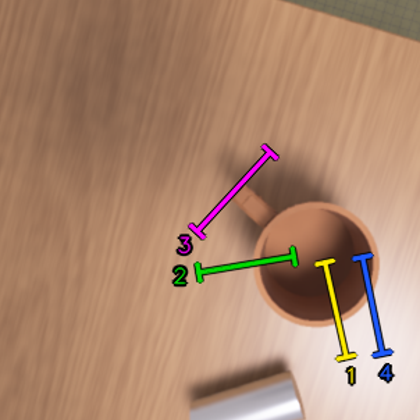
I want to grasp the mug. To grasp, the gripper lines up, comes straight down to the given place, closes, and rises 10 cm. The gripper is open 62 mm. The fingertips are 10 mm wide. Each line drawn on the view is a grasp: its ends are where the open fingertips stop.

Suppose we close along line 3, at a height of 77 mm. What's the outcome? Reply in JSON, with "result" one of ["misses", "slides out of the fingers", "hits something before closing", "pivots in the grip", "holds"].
{"result": "misses"}
